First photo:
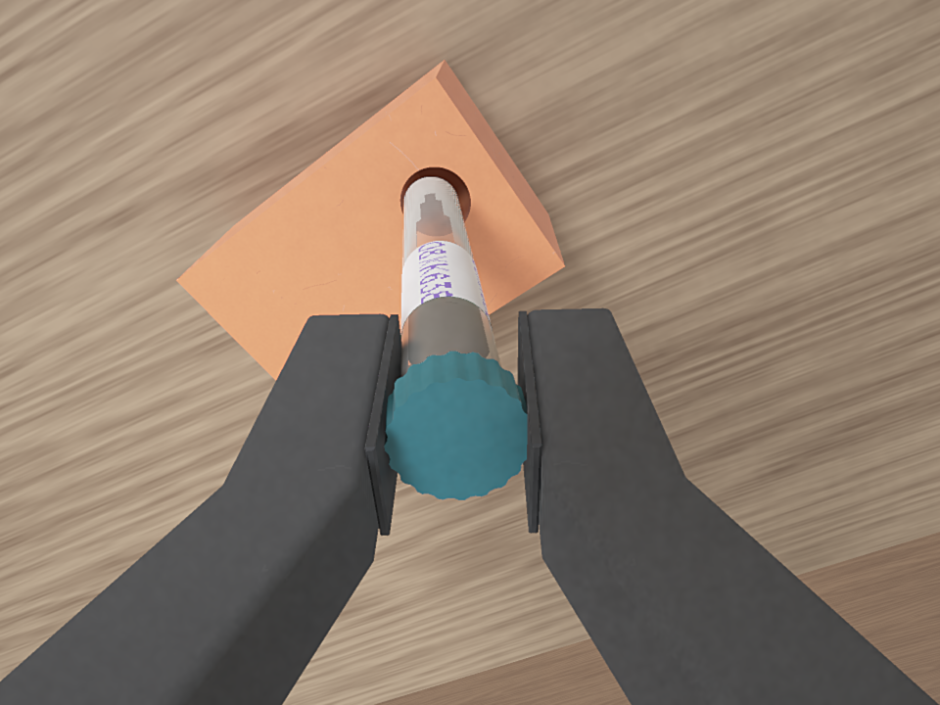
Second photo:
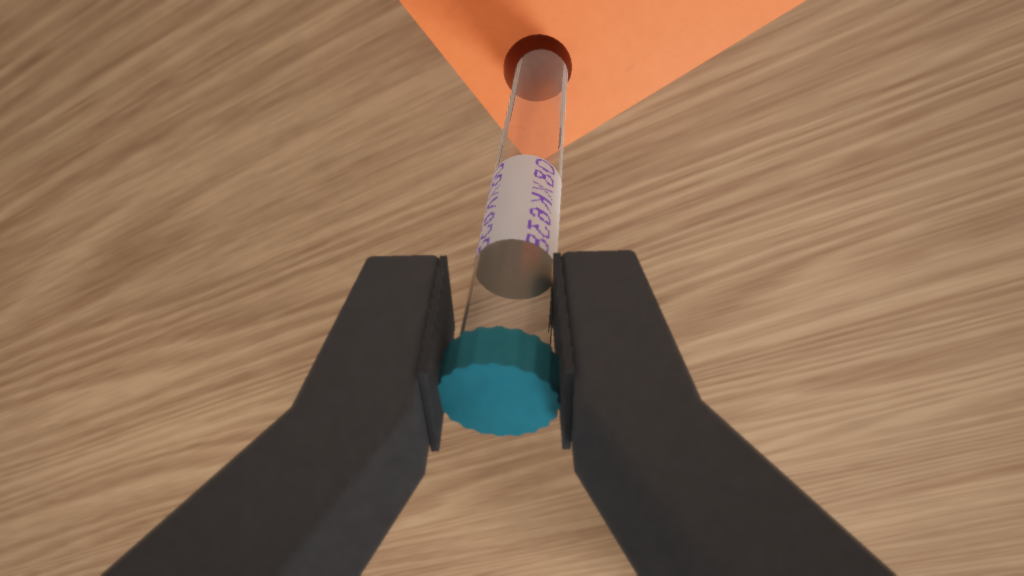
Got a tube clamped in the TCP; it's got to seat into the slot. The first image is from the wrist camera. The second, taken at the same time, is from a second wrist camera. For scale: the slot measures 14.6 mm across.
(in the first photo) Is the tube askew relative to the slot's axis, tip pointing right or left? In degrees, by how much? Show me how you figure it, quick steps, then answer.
Tip at [431, 203]
50 mm back along its center line: [442, 302]
If it were straight, that would be at [407, 306]
The difference has a component of 33.2 px right
At about 7.35 px/mm, that's 33.2 / 7.35 = 4.5 mm
Its back end leans asin(4.5 / 50) = 5° that way, so its tip points left
So: 5° left
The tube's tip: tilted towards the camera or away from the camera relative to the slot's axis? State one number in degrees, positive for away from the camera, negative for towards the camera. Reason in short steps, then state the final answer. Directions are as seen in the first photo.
Tip at [431, 203]
50 mm back along its center line: [442, 302]
If it were straight, that would be at [407, 306]
The difference has a component of 10.7 px towards the camera
At about 6.65 px/mm, that's 10.7 / 6.65 = 1.6 mm
Its back end leans asin(1.6 / 50) = 2° that way, so its tip points away from the camera
So: 2
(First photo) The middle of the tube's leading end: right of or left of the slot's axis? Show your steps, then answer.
Tip at [431, 203], slot at [435, 202]
Gap along the axis ≈ 1.6 mm
Pushed straight in, it lands at [431, 201]
Its miss has a component of 4.2 px left
Scale that way ≈ 4.89 px/mm
Offset = 4.2 / 4.89 = 0.9 mm
So: Left
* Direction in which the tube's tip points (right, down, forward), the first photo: [-0.09, -0.47, 0.88]
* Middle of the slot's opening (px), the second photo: [537, 69]
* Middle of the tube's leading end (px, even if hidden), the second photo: [541, 73]
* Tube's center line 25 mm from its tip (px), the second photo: [533, 134]
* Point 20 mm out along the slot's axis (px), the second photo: [540, 114]
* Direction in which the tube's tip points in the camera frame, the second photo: [0.10, -0.70, 0.71]
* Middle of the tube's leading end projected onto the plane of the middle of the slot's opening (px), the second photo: [541, 70]
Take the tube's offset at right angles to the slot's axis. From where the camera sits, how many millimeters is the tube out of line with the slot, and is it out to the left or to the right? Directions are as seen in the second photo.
0.8 mm, to the right
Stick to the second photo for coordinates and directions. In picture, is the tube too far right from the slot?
Yes
